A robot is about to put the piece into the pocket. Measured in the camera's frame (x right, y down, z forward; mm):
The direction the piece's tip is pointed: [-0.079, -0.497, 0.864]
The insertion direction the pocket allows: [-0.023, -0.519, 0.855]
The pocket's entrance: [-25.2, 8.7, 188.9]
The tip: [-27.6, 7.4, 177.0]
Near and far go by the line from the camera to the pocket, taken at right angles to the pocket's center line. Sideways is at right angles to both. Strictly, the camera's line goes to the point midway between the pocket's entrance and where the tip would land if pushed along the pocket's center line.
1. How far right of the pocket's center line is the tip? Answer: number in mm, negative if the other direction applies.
-4.2
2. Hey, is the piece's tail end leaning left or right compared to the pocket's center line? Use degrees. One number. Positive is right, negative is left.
2.8
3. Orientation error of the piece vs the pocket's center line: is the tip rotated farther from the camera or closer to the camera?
farther
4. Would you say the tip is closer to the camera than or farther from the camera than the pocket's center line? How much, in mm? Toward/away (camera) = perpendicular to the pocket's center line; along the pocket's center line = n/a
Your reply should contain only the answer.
closer, 6.6 mm
